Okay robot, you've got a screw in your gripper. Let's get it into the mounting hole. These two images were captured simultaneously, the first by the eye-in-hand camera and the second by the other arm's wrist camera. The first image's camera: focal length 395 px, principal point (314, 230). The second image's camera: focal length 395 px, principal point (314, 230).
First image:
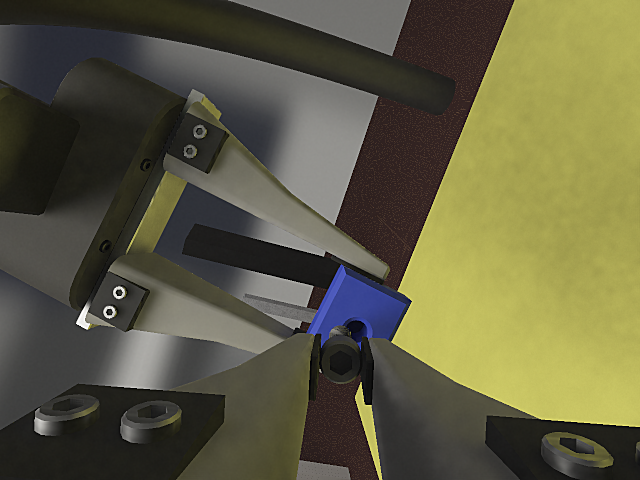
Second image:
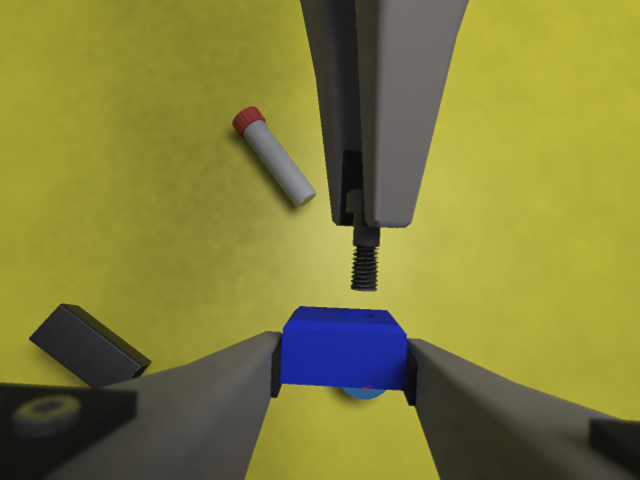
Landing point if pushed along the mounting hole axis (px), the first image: (339, 329)
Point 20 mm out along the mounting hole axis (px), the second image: (356, 248)
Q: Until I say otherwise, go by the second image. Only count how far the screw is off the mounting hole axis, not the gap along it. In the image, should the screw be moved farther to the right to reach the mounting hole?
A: No
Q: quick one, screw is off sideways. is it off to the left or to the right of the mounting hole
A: to the right
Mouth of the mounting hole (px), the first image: (356, 332)
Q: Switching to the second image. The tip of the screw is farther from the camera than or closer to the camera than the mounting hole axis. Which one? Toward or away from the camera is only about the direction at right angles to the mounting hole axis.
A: Closer
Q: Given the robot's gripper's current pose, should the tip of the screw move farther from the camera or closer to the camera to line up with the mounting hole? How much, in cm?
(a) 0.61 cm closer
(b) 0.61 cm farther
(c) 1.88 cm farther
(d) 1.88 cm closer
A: b
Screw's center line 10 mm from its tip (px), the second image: (365, 254)
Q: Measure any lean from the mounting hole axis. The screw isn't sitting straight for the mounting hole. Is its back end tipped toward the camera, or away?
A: Toward
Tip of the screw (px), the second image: (363, 289)
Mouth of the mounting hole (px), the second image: (354, 314)
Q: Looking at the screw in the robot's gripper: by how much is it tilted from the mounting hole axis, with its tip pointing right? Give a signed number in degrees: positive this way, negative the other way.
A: -1
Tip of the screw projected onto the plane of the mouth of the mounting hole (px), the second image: (362, 318)
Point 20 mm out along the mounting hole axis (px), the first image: (362, 349)
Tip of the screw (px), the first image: (340, 335)
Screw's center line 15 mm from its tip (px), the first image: (340, 348)
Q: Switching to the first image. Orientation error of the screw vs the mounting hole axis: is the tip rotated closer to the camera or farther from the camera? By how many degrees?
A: 1° farther
